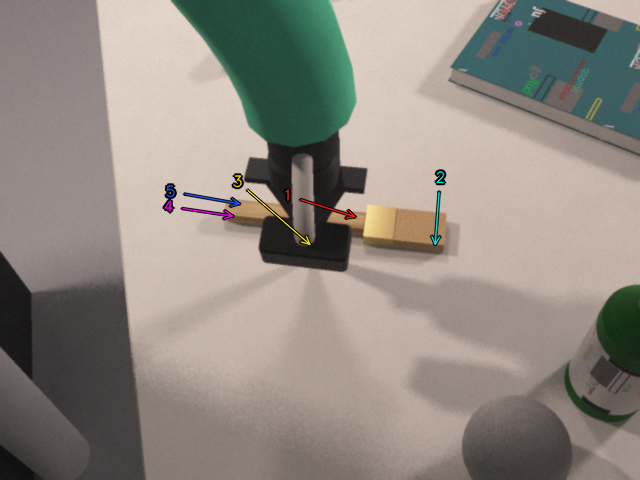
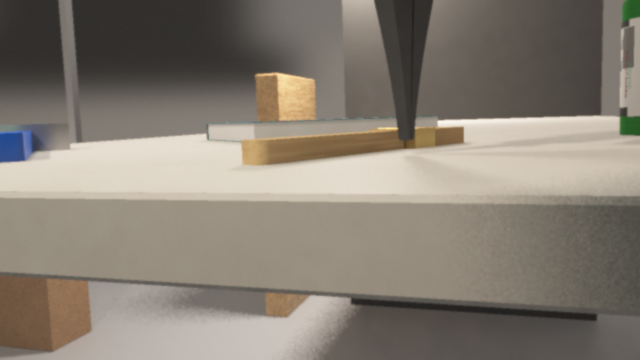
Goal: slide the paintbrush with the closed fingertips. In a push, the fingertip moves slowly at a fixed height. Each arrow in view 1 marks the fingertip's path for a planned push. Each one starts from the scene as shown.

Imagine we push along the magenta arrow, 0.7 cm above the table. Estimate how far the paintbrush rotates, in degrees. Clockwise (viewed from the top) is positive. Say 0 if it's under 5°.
0

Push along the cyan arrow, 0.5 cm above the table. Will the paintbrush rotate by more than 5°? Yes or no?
Yes

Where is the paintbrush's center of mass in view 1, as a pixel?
(350, 222)
